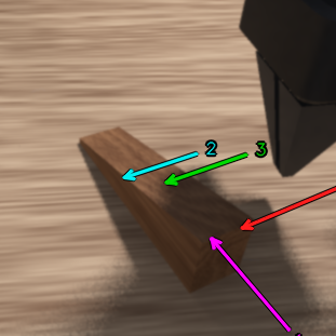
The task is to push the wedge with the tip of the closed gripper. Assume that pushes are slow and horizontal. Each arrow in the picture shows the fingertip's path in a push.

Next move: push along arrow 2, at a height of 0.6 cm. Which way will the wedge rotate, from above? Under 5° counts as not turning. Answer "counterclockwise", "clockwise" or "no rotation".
counterclockwise
